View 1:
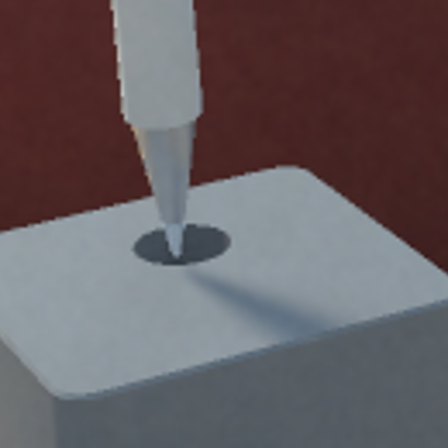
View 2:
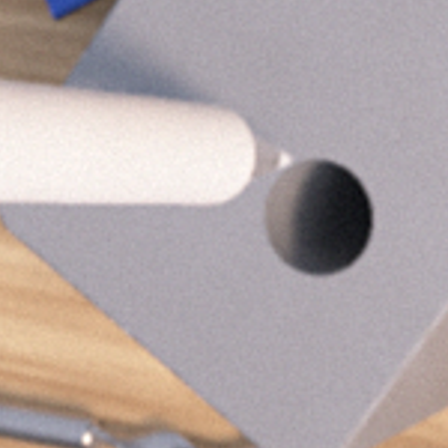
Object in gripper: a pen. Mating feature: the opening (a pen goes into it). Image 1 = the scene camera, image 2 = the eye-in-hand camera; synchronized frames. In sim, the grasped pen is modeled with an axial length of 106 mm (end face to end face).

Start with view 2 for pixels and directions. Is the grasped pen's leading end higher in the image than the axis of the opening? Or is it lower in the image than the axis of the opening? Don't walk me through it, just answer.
Higher
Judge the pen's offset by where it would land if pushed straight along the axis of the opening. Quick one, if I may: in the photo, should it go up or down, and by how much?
Down, 6 mm
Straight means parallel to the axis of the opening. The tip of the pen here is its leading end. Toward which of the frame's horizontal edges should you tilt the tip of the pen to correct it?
Toward the top edge
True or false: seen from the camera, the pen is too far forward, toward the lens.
False
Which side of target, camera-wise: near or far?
Far.
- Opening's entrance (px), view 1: (182, 244)
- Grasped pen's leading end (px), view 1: (176, 254)
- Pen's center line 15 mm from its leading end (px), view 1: (164, 133)
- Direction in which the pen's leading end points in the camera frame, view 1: [0.07, 0.95, 0.32]
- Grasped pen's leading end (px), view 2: (286, 159)
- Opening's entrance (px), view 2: (318, 217)
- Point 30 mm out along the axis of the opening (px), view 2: (188, 244)
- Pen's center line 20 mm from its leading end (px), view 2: (196, 153)
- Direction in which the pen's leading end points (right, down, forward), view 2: [0.40, 0.02, 0.92]
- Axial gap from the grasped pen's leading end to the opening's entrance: 2 mm
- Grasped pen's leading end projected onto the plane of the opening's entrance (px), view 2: (292, 158)
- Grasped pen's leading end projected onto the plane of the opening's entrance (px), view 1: (177, 267)
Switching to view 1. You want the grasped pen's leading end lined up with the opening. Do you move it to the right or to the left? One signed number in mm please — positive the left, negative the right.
-1
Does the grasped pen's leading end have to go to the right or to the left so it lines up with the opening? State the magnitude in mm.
1 mm right
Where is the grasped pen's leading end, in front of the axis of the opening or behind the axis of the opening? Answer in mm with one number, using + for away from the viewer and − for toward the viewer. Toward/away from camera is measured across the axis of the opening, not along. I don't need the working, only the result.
-6
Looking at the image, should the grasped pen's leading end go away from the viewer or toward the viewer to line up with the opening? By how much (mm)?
6 mm away
